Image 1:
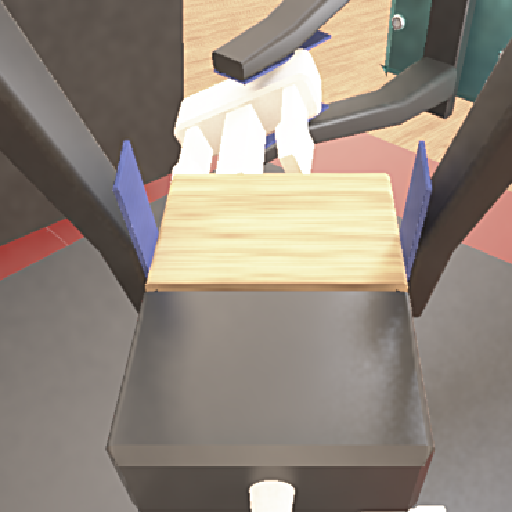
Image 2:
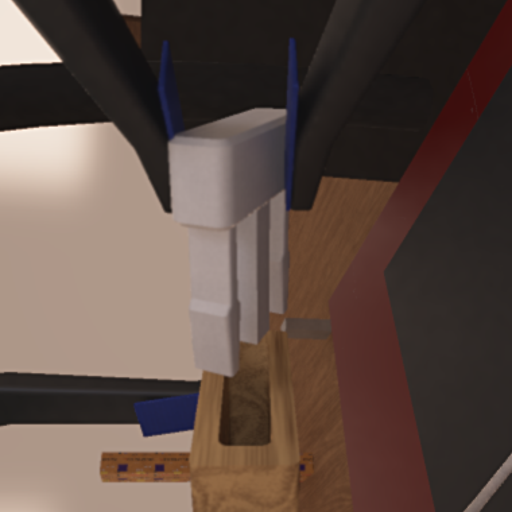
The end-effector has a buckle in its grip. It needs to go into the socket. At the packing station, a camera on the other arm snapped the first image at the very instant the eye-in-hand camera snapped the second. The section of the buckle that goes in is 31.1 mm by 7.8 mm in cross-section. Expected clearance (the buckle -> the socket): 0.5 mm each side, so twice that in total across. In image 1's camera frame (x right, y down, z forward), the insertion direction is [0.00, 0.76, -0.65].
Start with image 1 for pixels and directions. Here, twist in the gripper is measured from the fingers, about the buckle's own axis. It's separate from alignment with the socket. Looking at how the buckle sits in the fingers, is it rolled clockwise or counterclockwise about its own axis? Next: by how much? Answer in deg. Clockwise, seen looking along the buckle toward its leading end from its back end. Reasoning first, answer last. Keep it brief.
Across its leading end, its midline runs from (178, 215) to (301, 169)
Square in the fingers, that would run from (168, 193) to (307, 193)
So it's rolled about 23° clockwise
So: clockwise, 23 degrees
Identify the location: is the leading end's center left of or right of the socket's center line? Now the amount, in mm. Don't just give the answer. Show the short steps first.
Leading end at (237, 193), socket at (282, 211)
Gap along the axis ≈ 5.5 mm
Pushed straight in, it lands at (235, 210)
Its miss has a component of 46.6 px left
Scale that way ≈ 5.14 px/mm
Offset = 46.6 / 5.14 = 9.1 mm
So: left, 9.1 mm
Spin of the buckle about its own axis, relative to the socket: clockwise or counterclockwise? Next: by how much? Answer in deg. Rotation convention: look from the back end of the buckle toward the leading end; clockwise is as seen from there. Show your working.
Across its leading end, its midline runs from (178, 215) to (301, 169)
Matched to the socket, that would run from (168, 193) to (307, 193)
So it's rolled about 23° clockwise
So: clockwise, 23 degrees
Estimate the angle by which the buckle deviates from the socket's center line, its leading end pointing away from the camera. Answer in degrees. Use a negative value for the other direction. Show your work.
Leading end at (237, 193)
30 mm back along its center line: (246, 117)
If it were straight, that would be at (246, 116)
The difference has a component of 1.0 px away from the camera
At about 3.95 px/mm, that's 1.0 / 3.95 = 0.3 mm
Its back end leans asin(0.3 / 30) = 1° that way, so its leading end points toward the camera
So: -1
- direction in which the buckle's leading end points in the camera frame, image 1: [0.00, 0.75, -0.66]
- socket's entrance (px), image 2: (246, 386)
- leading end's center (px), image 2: (245, 335)
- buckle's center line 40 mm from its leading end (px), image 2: (242, 132)
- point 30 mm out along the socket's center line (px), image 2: (242, 234)
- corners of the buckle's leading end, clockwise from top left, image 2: (255, 301), (288, 308), (232, 377), (193, 367)
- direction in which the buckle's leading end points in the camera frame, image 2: [0.01, 0.94, 0.34]
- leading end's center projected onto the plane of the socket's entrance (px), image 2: (245, 359)
